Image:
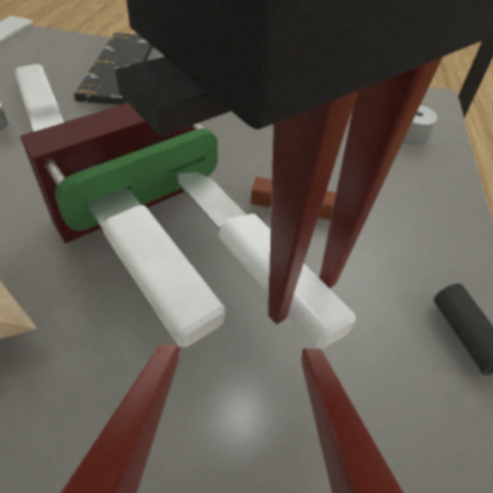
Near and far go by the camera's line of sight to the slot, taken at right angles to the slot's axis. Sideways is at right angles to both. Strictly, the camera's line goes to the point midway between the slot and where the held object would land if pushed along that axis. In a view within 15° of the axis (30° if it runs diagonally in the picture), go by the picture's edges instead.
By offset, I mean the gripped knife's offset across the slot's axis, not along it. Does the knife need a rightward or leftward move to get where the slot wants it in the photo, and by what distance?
Rightward, 2.5 mm
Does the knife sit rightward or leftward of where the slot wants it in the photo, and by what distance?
Leftward, 2.5 mm
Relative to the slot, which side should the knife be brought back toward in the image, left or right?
Right
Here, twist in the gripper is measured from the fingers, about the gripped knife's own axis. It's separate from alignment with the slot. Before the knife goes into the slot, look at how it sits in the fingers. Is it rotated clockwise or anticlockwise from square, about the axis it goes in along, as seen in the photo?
It's rotated clockwise from square.
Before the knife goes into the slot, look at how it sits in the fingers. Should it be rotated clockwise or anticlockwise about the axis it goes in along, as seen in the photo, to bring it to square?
It should be rotated anticlockwise.
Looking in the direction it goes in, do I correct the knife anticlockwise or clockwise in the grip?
anticlockwise
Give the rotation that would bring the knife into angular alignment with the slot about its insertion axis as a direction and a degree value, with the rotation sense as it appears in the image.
anticlockwise 21 deg
